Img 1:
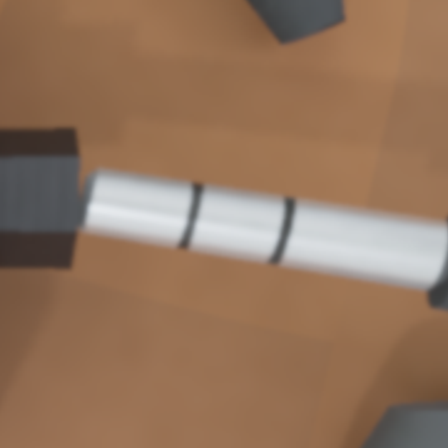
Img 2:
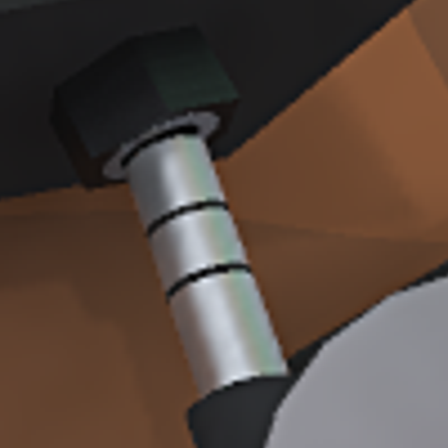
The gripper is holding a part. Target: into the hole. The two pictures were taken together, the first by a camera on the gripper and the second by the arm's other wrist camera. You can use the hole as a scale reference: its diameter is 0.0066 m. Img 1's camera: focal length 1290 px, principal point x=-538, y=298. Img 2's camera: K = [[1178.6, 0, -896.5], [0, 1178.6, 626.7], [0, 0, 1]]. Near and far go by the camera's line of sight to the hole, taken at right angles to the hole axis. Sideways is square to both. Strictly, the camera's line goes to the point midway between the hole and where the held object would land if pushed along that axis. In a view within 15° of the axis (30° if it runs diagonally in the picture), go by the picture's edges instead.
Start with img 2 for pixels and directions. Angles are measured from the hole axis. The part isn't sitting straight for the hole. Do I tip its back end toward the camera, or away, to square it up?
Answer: Away
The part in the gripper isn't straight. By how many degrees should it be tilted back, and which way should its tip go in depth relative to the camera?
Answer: 9°, tip toward the camera
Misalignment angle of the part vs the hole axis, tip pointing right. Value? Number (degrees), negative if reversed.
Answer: 6
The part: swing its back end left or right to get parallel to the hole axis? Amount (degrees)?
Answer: right, 6°
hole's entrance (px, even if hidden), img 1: x=73, y=198
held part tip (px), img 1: x=80, y=198
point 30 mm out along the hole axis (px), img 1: x=443, y=197
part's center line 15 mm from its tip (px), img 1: x=254, y=226
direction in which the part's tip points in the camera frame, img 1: [-0.90, -0.20, 0.38]
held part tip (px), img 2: x=161, y=150
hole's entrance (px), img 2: x=159, y=146
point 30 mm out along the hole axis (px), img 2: x=296, y=395
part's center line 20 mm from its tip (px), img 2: x=218, y=312
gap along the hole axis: 0.06 cm
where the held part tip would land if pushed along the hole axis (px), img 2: x=159, y=146
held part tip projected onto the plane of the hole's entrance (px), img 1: x=73, y=198
